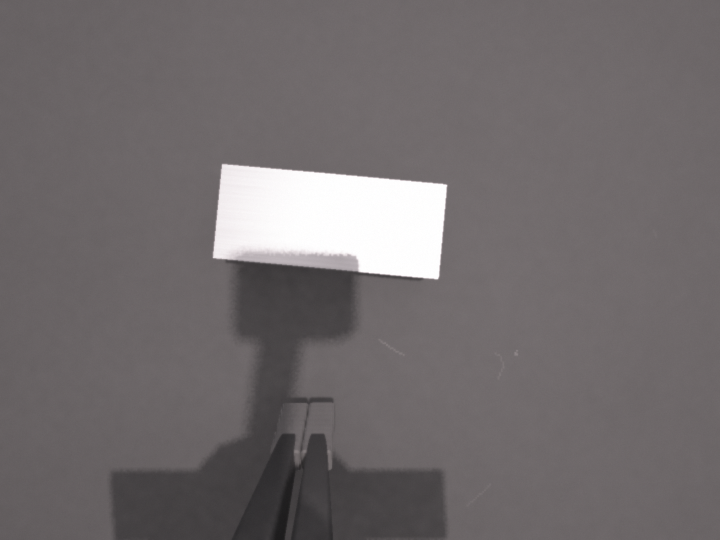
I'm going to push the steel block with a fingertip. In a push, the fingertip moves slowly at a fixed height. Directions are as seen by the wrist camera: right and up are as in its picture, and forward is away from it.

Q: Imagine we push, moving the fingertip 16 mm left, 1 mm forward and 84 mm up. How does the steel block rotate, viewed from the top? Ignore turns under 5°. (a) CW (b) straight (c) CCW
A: a
